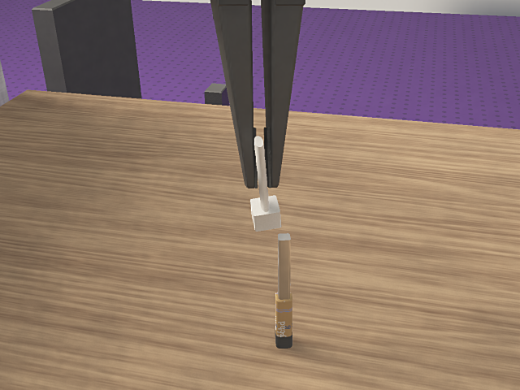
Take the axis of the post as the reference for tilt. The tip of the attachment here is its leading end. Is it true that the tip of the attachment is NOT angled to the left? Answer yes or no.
yes
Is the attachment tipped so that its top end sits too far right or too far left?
left
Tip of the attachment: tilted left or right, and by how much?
Right by 3°
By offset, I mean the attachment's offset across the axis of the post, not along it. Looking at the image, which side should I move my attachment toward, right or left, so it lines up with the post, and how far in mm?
Right, 11.2 mm
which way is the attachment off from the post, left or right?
left
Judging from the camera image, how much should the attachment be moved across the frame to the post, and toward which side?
11.2 mm toward the right
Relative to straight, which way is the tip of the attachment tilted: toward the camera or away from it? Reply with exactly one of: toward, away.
away
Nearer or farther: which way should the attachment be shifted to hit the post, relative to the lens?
Nearer
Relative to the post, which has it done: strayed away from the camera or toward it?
away
